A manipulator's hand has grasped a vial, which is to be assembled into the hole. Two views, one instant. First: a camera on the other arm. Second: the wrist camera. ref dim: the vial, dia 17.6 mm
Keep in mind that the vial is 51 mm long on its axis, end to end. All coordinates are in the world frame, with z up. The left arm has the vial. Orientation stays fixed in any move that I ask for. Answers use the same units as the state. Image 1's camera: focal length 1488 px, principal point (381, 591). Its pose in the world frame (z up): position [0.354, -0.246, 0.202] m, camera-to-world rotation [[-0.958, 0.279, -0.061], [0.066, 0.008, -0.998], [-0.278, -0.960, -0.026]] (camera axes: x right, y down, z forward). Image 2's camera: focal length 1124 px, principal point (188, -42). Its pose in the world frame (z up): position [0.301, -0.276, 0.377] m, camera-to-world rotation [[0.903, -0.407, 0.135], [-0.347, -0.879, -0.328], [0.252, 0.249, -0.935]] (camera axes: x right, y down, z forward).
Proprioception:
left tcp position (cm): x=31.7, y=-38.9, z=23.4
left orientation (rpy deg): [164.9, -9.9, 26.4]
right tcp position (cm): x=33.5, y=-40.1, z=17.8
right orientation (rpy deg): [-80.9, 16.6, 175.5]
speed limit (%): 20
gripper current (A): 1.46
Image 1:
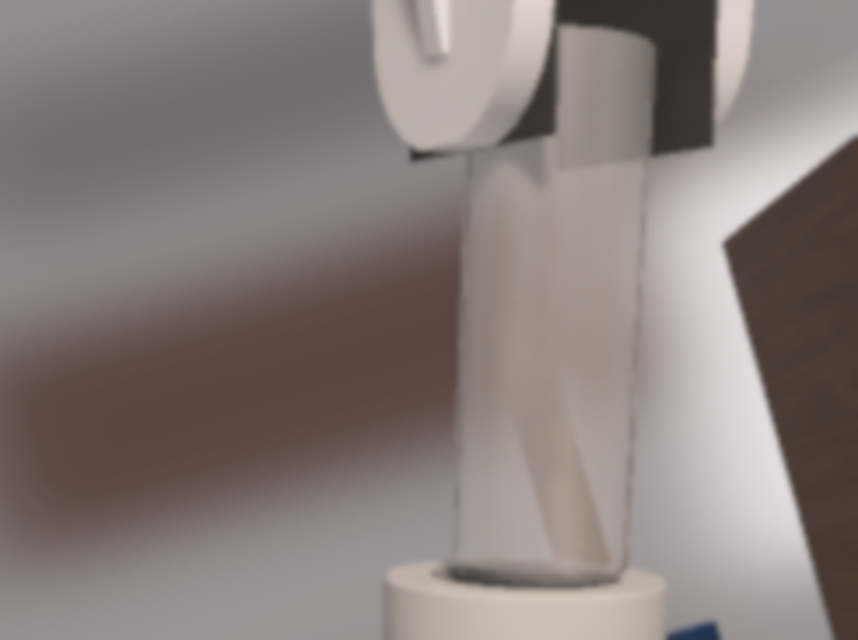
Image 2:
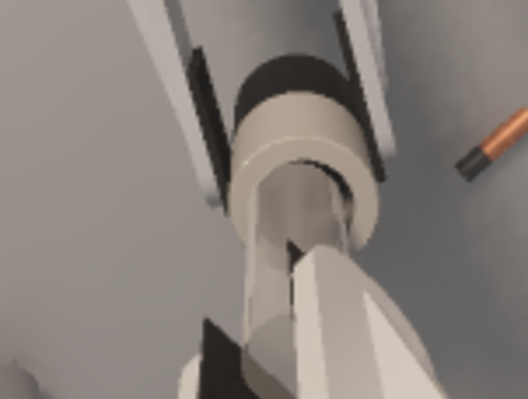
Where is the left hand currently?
x=31.7, y=-38.9, z=23.4
